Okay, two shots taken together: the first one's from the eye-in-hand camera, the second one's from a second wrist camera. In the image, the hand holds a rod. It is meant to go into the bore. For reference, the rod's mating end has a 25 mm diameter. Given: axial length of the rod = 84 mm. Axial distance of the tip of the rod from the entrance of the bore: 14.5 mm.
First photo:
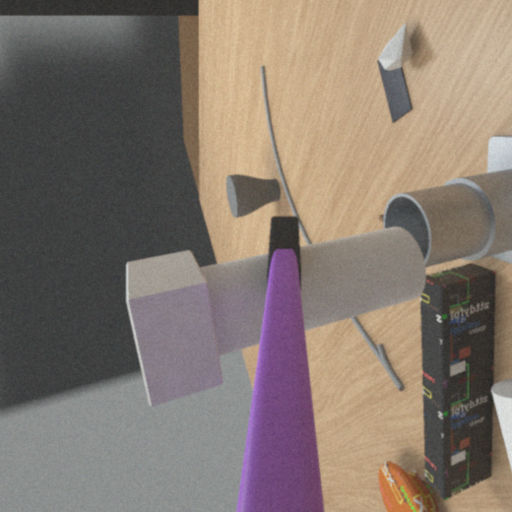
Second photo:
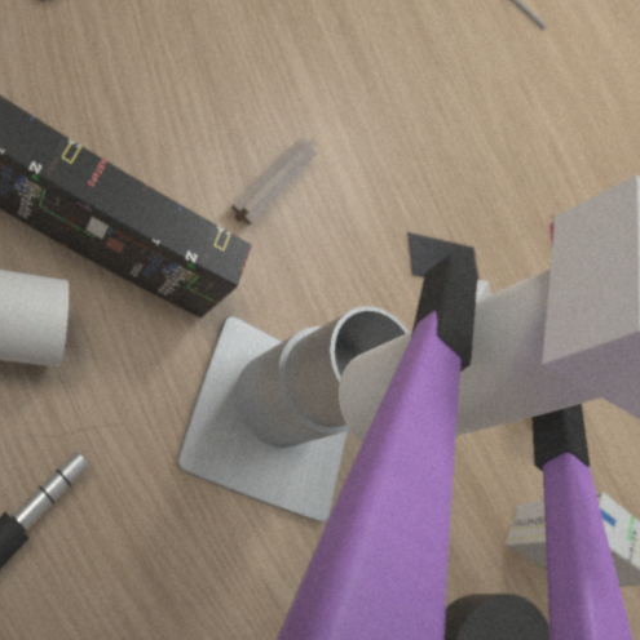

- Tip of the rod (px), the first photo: [401, 263]
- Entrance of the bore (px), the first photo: [405, 231]
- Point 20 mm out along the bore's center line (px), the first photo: [360, 241]
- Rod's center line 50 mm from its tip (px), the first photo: [259, 298]
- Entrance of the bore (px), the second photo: [377, 358]
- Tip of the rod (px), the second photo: [382, 400]
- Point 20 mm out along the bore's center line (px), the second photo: [421, 339]
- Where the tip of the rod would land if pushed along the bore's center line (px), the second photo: [351, 411]
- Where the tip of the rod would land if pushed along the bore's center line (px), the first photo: [436, 254]
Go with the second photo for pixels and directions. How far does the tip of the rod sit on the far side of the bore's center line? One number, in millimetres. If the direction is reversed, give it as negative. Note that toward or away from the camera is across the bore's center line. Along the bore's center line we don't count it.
-14.6
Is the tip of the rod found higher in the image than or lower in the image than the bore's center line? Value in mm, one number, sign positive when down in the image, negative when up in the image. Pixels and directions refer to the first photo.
10.6
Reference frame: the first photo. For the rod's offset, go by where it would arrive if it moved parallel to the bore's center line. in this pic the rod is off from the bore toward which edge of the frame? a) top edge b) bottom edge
b
